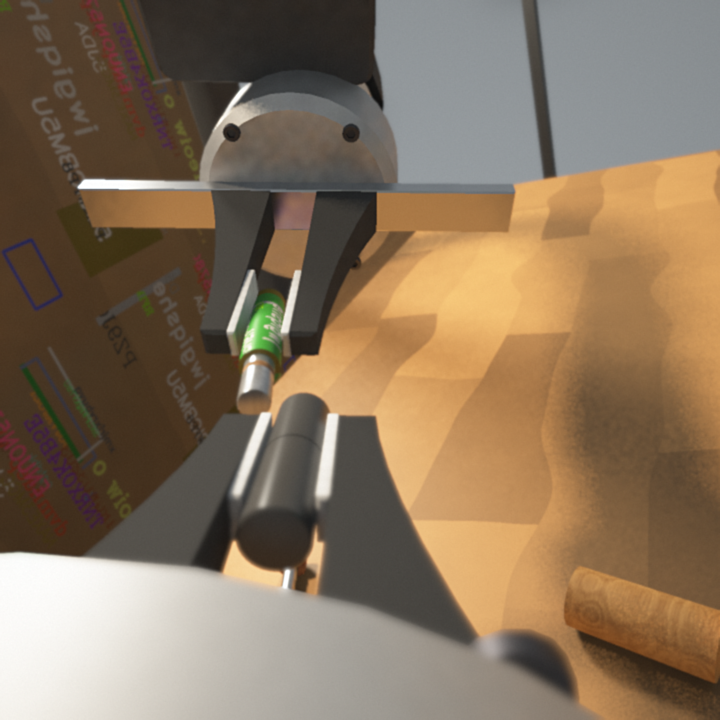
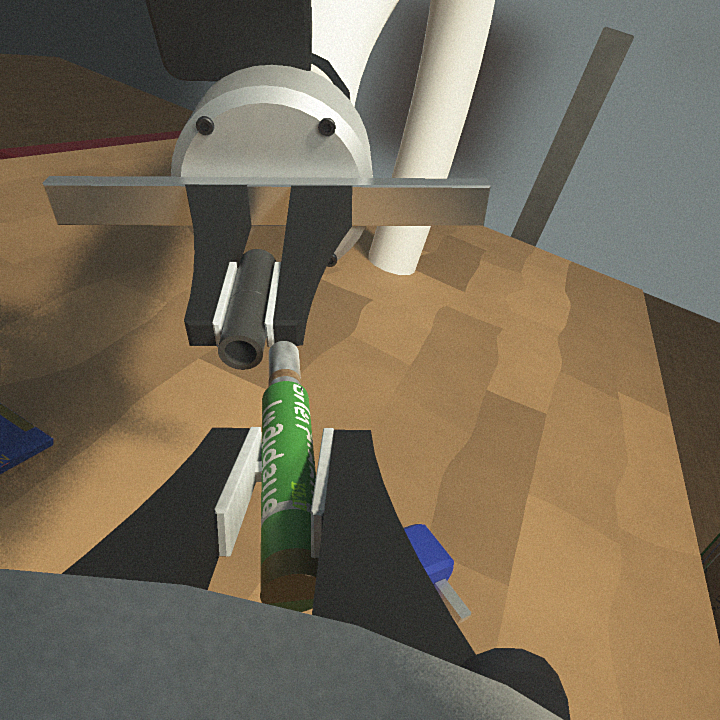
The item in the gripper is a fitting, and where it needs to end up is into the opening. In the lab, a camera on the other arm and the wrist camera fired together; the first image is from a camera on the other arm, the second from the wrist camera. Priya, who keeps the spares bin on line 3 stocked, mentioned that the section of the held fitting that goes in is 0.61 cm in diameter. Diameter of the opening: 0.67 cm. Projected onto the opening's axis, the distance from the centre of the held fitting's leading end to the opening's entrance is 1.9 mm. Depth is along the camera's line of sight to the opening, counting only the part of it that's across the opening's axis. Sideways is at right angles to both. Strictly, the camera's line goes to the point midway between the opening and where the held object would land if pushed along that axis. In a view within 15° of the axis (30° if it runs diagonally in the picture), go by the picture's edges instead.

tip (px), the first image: [254, 404]
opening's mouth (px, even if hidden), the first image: [304, 416]
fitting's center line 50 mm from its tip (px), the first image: [268, 309]
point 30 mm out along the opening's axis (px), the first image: [318, 361]
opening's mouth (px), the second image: [240, 353]
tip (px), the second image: [283, 352]
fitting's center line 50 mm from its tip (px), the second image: [292, 563]
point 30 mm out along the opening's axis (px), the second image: [216, 467]
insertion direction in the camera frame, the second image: [-0.03, -0.65, 0.76]
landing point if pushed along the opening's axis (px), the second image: [284, 347]
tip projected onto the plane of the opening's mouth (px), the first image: [252, 408]

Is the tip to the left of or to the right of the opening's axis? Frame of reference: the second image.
right

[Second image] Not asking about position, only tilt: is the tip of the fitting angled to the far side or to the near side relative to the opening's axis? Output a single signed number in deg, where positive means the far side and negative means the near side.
7

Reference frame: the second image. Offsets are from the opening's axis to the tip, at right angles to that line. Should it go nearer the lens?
No

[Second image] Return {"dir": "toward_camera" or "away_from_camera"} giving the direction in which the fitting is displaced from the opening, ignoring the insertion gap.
{"dir": "toward_camera"}

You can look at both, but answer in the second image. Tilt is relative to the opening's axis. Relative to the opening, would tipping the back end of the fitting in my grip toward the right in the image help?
No
